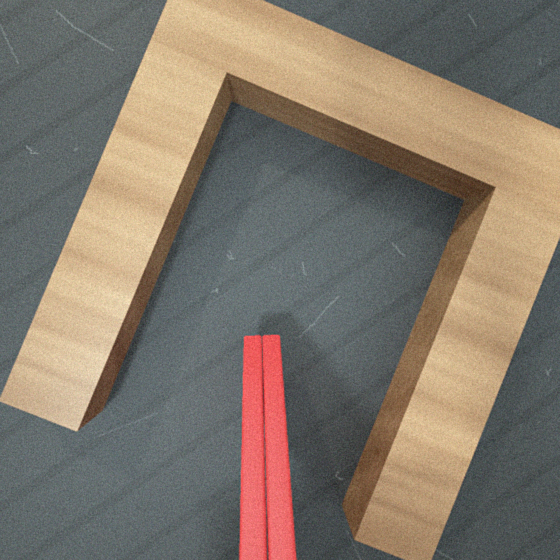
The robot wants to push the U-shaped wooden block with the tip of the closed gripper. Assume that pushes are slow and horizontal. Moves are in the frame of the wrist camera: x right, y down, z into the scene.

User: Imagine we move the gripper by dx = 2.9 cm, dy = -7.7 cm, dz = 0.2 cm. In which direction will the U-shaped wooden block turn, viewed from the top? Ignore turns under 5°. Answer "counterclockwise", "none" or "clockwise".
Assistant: none

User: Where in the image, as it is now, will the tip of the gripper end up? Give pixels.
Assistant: (385, 44)

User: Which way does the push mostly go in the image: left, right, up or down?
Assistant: up

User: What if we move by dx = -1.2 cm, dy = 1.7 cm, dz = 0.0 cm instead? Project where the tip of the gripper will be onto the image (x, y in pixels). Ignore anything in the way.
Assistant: (211, 442)
